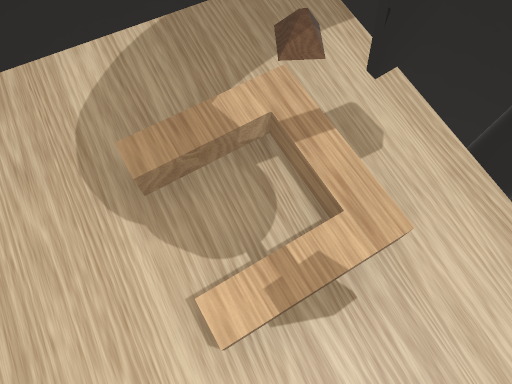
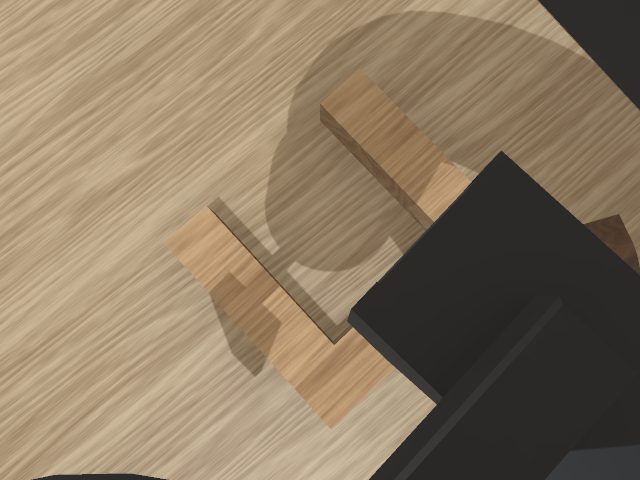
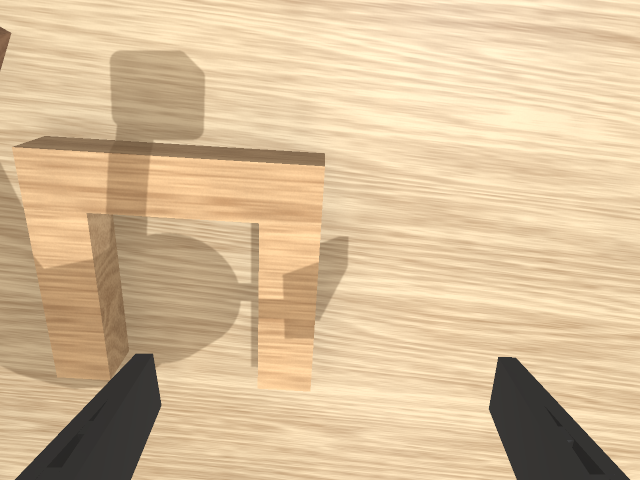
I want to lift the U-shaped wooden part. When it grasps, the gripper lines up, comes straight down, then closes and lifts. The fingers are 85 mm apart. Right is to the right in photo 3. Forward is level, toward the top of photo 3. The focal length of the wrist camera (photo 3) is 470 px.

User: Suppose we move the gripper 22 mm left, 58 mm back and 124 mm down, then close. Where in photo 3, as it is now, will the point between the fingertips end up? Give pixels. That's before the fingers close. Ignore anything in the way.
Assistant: [284, 314]

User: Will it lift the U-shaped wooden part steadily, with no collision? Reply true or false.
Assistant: true

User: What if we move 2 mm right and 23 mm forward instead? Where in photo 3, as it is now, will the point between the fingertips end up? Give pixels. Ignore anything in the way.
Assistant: [333, 303]

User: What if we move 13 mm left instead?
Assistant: [274, 381]

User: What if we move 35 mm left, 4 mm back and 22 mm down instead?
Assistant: [208, 341]

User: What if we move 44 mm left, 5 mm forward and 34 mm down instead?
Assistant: [186, 297]

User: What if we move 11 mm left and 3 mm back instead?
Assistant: [279, 391]

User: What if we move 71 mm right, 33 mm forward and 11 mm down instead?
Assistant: [612, 247]
